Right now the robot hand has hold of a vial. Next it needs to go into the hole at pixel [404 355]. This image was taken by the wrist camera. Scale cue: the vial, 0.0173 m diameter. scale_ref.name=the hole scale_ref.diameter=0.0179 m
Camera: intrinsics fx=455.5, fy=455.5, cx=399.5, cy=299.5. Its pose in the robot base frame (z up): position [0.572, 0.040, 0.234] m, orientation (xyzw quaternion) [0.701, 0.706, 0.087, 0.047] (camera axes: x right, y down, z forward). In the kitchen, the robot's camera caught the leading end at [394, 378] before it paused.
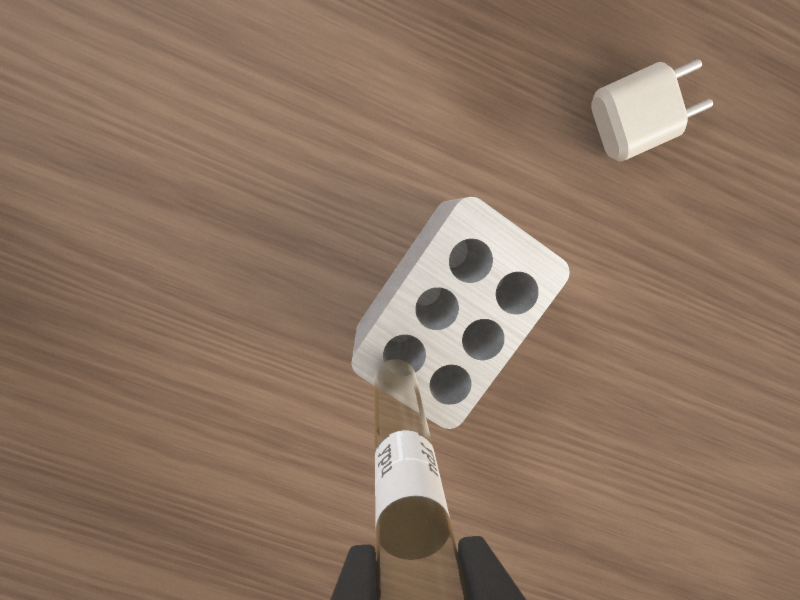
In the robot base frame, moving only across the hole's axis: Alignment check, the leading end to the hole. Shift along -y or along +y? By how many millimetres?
4.0 mm +y
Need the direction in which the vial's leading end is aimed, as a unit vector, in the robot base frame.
[-0.05, -0.01, -1.00]
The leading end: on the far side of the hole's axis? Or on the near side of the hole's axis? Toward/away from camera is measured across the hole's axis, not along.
Far side
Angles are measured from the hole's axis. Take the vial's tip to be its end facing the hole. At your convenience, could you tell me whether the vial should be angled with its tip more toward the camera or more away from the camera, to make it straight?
Away
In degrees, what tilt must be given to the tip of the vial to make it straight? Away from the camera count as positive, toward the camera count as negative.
+3°
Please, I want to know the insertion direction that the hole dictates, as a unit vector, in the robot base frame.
[0.00, 0.00, -1.00]
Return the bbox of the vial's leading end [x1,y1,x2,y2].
[376, 360, 413, 395]
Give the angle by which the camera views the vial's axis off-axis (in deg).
24
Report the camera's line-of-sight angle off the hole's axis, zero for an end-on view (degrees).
18
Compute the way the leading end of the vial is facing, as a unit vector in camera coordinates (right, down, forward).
[-0.06, -0.24, 0.97]
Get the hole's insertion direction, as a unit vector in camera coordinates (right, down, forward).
[-0.06, -0.19, 0.98]
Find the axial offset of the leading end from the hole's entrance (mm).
2.8
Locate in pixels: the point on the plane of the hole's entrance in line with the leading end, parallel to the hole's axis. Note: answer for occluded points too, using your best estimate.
[394, 375]
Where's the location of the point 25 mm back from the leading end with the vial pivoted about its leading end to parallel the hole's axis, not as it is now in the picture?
[398, 403]
